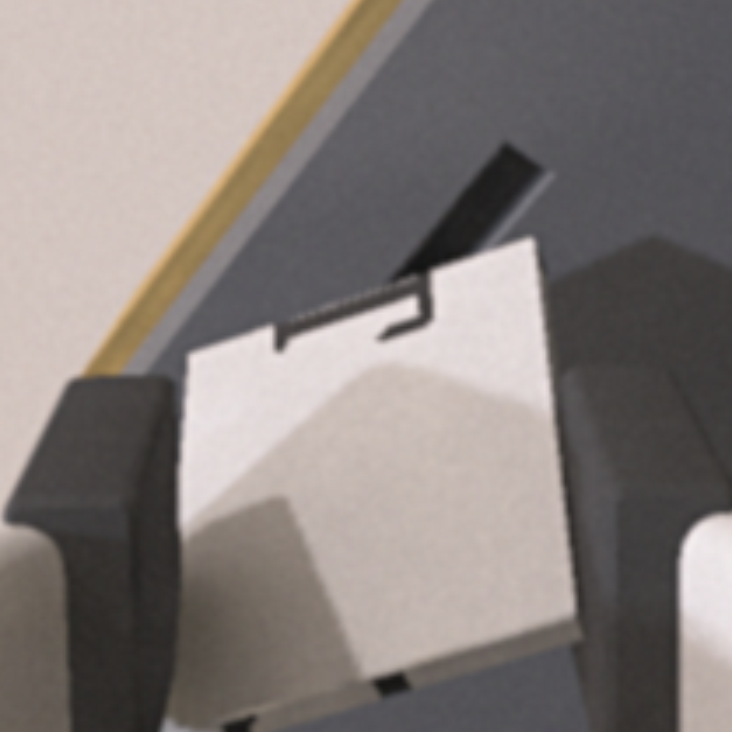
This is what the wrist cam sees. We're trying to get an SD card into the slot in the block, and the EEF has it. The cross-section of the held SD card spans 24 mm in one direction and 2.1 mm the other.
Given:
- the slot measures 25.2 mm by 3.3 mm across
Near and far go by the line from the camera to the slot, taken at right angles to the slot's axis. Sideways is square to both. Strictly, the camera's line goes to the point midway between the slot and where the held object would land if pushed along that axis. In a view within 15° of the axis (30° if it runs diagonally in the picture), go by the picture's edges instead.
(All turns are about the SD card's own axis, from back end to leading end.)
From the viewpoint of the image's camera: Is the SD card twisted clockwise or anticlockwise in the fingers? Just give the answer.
Anticlockwise
